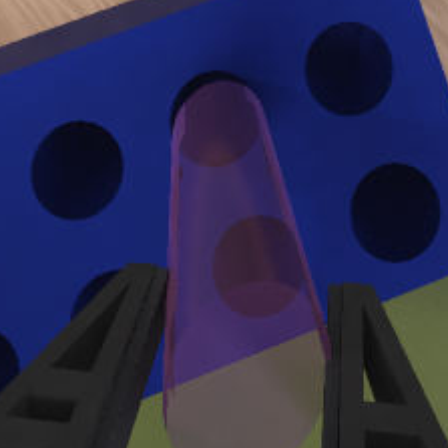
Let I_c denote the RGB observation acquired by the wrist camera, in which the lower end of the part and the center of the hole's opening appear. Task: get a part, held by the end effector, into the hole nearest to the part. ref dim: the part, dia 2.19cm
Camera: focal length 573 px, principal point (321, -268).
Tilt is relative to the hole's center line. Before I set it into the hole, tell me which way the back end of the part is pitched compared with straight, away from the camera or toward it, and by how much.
Toward the camera by 6°
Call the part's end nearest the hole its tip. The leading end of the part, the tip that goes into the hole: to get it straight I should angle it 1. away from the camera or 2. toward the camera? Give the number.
2
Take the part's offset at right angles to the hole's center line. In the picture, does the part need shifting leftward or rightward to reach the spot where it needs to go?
It needs shifting leftward.
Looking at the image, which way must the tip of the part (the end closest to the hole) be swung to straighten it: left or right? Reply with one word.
right
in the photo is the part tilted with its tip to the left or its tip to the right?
left
